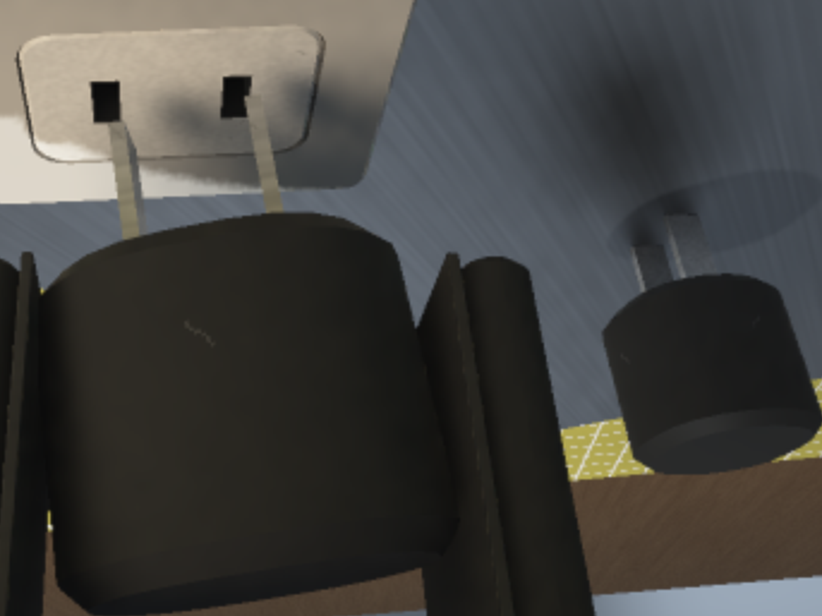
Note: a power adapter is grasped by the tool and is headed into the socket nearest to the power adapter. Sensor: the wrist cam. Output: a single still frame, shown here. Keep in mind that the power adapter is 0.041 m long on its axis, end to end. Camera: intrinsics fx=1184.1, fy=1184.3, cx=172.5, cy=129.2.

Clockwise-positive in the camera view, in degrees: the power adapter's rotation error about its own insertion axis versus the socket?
-9.4°
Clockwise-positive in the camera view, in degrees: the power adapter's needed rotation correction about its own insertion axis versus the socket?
9.4°
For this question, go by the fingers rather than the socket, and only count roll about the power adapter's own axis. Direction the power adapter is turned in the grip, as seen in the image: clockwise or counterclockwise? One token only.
counterclockwise
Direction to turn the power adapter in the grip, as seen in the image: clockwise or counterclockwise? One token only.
clockwise
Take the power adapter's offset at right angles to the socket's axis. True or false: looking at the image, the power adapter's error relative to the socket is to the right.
True
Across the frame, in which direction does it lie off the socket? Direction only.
right
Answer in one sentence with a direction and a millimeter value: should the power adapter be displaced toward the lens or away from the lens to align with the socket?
It should be displaced 3.1 mm away from the lens.
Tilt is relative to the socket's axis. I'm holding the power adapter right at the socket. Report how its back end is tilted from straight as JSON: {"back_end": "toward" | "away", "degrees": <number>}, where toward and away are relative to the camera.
{"back_end": "away", "degrees": 4.8}
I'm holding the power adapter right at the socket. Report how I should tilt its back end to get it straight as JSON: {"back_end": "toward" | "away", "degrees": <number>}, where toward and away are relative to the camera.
{"back_end": "toward", "degrees": 4.8}
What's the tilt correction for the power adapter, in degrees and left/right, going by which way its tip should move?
4.7° right
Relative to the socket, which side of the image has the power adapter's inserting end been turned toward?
Left
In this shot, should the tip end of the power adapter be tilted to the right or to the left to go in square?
It should be tilted to the right.
